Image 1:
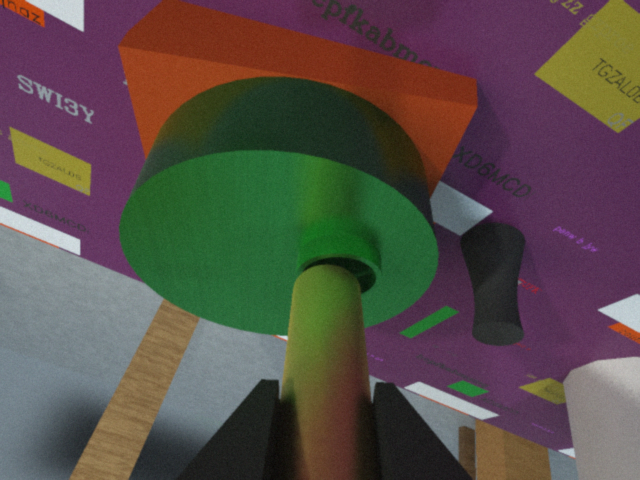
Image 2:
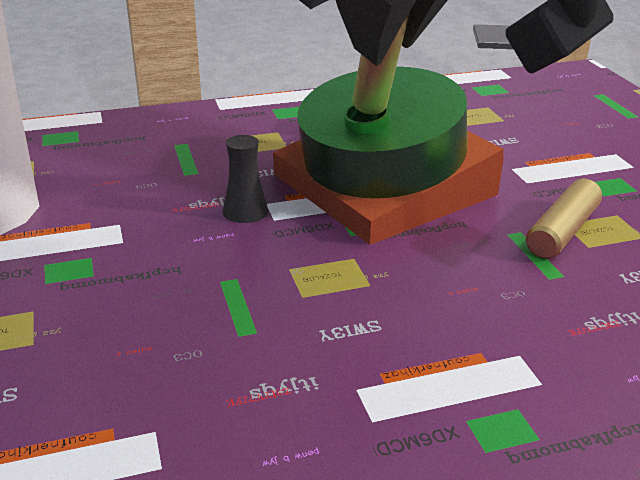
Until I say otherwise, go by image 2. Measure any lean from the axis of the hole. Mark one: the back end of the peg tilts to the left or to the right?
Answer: right
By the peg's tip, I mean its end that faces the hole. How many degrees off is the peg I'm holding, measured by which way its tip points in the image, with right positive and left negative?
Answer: -12.9°
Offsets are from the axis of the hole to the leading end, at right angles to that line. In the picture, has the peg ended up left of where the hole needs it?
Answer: No
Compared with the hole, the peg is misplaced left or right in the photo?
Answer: Right
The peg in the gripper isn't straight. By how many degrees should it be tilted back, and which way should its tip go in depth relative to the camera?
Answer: 16.1°, tip toward the camera
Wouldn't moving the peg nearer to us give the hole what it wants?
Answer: Yes
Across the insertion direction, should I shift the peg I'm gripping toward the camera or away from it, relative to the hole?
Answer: I should shift it toward the camera.
